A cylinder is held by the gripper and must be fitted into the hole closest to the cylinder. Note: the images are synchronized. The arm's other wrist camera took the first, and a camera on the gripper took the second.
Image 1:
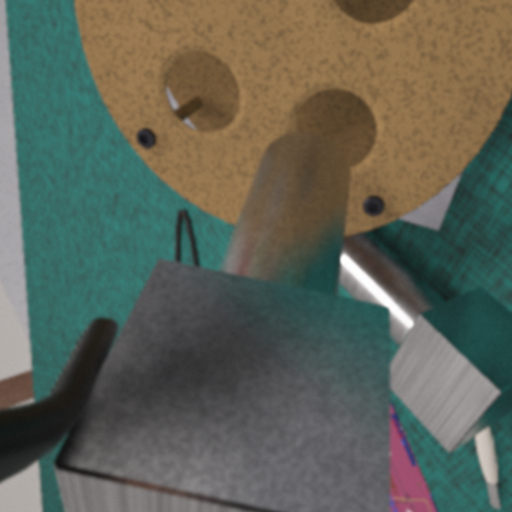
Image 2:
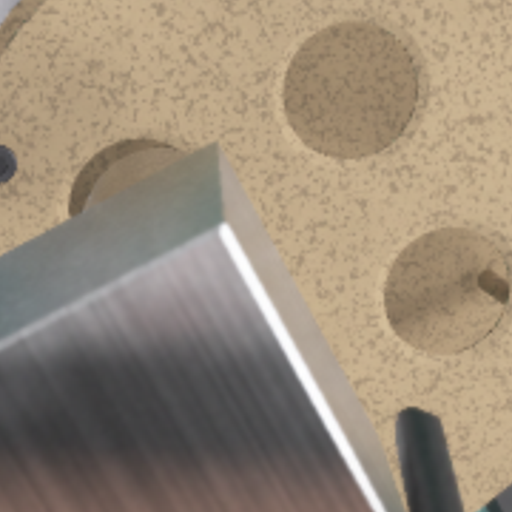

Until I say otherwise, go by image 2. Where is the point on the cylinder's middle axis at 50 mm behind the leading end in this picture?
(151, 328)
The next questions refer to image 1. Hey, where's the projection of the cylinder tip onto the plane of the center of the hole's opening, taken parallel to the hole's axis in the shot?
(326, 140)
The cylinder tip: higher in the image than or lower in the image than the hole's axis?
Lower
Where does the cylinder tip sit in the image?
(304, 175)
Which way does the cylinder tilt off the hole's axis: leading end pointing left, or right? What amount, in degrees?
Left, 8 deg
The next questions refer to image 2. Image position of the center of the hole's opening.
(139, 208)
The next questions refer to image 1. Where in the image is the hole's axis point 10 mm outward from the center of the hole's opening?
(327, 143)
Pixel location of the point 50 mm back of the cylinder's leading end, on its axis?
(273, 303)
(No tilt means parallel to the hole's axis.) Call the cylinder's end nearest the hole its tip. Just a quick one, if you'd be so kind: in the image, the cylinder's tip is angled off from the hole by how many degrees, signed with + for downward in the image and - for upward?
-6°
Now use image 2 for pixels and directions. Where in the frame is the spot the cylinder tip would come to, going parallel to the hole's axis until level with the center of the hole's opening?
(140, 189)
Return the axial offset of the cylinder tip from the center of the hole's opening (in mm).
27 mm
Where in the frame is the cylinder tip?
(162, 225)
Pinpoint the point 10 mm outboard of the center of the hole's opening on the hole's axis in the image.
(147, 222)
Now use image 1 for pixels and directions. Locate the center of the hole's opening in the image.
(334, 131)
